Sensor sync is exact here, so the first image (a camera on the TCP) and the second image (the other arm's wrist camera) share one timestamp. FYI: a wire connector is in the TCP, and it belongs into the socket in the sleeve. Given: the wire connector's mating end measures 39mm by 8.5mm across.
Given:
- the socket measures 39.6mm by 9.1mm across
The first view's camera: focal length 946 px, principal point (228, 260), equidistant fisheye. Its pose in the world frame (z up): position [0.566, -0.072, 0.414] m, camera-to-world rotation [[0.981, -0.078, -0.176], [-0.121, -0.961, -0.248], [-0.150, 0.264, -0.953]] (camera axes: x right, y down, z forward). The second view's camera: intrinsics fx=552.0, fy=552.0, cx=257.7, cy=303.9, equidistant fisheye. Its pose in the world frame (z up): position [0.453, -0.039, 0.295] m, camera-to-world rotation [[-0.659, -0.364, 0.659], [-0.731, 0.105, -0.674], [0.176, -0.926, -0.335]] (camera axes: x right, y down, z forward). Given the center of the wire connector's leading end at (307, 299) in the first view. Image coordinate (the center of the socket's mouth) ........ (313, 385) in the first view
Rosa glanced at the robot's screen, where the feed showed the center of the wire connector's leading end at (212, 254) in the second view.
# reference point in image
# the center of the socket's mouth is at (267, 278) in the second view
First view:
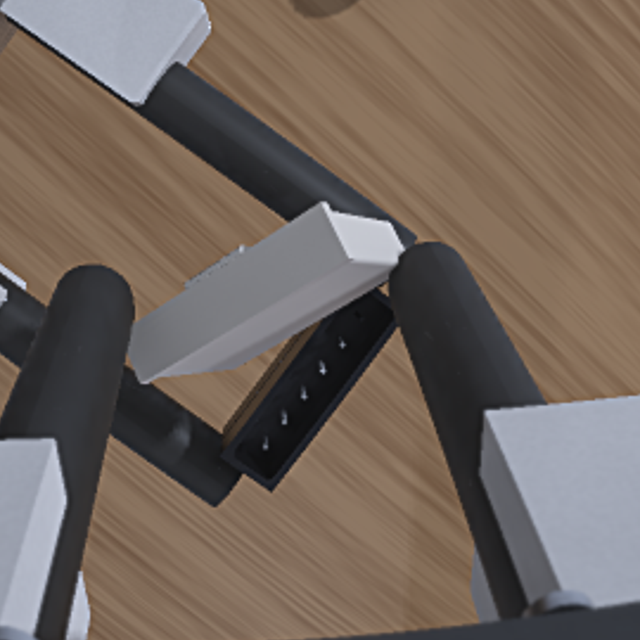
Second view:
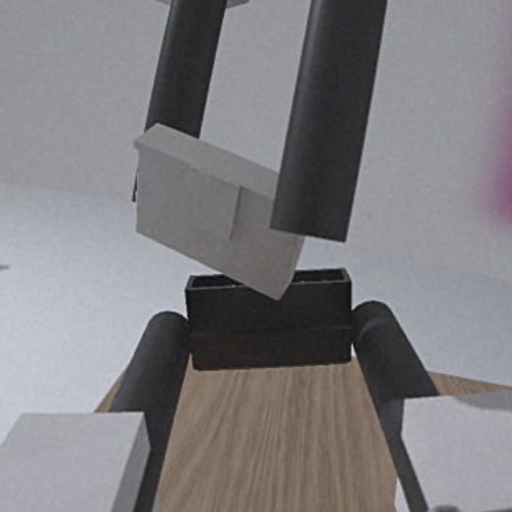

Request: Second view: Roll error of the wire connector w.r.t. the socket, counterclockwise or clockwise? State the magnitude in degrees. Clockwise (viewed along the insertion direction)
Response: clockwise, 24°
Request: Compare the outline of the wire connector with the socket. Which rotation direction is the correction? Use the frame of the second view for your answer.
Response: Counterclockwise
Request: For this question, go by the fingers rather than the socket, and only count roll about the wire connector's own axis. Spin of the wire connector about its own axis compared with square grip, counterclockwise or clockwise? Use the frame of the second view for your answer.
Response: counterclockwise
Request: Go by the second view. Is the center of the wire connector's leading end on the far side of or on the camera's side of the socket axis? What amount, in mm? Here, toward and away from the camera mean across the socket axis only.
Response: camera's side, 11.0 mm
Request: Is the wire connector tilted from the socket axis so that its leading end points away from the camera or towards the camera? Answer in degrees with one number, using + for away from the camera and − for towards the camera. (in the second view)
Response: 29
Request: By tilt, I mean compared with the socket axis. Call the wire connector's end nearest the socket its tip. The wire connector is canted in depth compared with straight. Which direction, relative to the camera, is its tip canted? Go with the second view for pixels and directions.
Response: Away from the camera
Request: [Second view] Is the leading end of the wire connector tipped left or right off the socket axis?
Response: left
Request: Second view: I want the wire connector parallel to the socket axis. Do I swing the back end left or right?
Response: left
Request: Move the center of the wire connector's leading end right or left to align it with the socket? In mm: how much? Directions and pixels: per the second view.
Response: right, 13.5 mm
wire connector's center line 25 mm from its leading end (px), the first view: (230, 298)
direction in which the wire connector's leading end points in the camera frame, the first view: [0.53, 0.04, 0.84]
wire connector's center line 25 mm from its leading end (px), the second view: (226, 169)
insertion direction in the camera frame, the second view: [0.05, 0.93, 0.35]
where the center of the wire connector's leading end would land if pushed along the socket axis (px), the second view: (215, 296)
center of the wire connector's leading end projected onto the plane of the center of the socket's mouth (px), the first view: (304, 292)
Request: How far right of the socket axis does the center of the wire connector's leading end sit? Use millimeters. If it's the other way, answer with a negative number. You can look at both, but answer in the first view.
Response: -1.9
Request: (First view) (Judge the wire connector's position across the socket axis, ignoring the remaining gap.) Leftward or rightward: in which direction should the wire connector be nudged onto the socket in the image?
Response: Rightward
